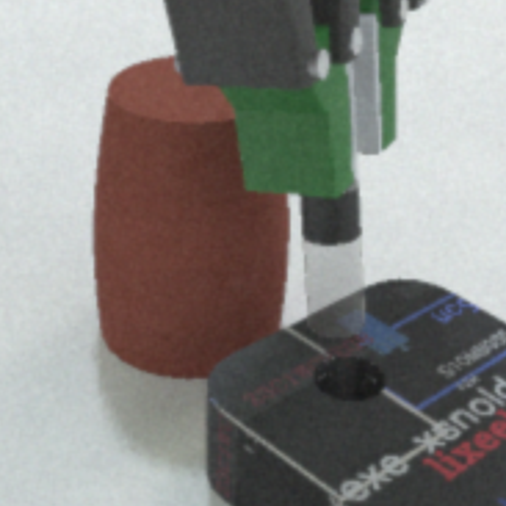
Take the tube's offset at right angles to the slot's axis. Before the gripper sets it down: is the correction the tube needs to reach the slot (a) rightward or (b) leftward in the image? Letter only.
a
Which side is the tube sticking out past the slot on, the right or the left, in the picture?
left
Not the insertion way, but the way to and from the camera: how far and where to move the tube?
14.3 mm closer to the camera
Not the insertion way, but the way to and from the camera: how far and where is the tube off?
14.3 mm too far from the camera
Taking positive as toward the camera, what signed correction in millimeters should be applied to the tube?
+14.3 mm
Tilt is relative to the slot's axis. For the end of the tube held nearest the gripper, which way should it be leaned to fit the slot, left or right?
right
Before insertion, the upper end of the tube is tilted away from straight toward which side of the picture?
Left
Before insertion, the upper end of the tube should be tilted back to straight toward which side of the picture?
Right
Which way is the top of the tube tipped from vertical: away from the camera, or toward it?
away
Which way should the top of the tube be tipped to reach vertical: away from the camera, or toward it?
toward
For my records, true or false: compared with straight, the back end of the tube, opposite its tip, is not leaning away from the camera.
False
